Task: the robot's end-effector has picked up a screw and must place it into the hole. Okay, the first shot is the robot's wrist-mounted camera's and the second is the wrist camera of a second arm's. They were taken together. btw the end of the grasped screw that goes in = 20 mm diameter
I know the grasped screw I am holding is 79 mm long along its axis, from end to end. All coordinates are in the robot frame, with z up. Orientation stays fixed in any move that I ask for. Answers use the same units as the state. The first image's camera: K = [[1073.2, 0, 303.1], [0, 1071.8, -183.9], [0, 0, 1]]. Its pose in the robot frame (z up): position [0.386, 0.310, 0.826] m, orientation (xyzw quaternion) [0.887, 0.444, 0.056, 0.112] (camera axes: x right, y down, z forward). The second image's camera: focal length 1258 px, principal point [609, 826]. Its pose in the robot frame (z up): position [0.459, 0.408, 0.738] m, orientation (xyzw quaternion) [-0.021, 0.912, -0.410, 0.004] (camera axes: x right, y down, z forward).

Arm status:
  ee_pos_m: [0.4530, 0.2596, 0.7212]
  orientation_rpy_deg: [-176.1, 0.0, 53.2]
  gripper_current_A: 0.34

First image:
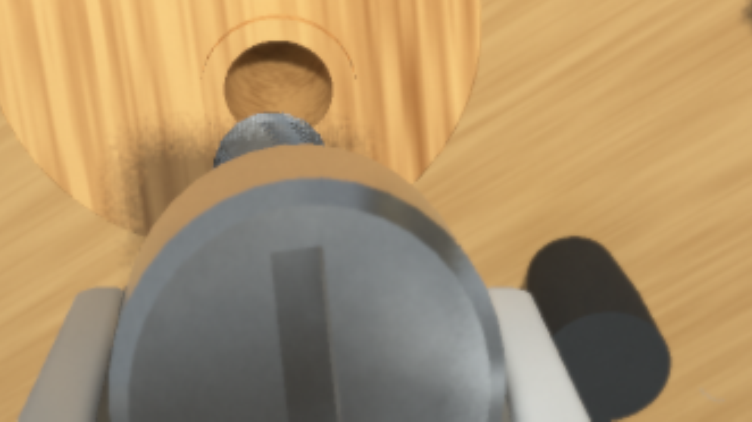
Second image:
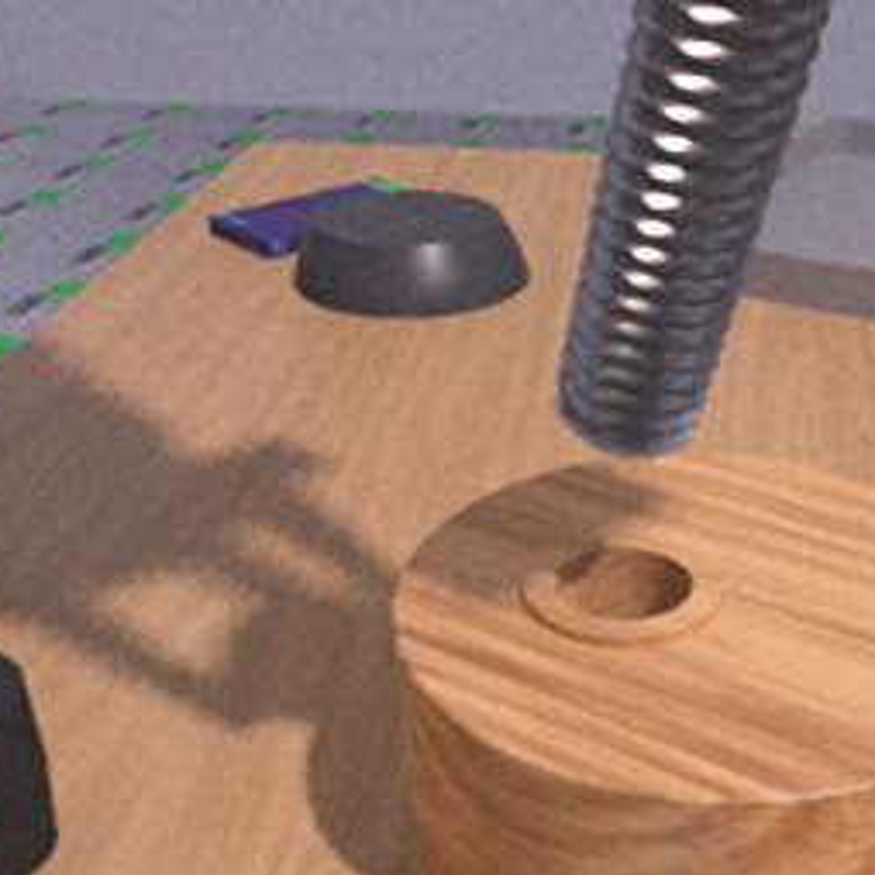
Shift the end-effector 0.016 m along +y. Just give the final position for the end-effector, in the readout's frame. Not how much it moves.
[0.4530, 0.2756, 0.7212]
